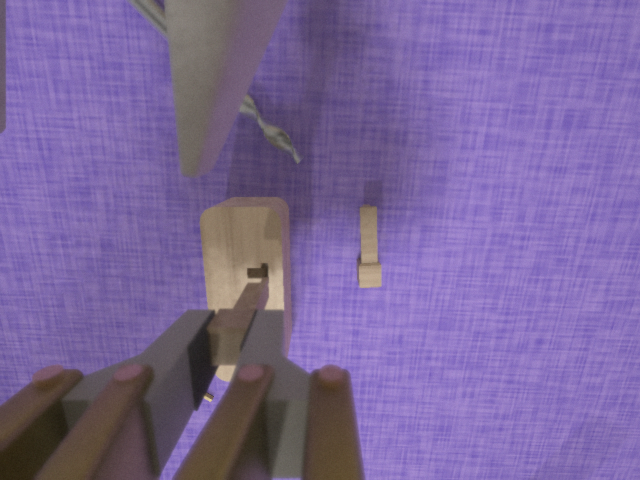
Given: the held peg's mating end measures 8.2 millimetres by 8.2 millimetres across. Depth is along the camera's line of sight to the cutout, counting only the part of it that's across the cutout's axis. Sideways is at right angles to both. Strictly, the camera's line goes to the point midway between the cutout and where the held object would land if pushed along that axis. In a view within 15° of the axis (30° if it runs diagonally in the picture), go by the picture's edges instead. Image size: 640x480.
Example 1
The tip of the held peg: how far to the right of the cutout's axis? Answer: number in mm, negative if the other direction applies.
3
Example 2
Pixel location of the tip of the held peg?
(258, 286)
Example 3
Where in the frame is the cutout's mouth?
(257, 273)
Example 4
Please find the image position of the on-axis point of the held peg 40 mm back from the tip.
(231, 343)
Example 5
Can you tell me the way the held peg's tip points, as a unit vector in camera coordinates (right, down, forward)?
[0.00, -0.25, 0.97]
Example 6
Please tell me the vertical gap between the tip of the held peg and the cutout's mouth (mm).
14 mm
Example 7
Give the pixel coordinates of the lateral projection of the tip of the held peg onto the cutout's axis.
(251, 285)
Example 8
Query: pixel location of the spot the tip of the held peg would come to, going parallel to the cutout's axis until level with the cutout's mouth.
(264, 274)
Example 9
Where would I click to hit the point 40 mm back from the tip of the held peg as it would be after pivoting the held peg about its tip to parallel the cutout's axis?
(231, 343)
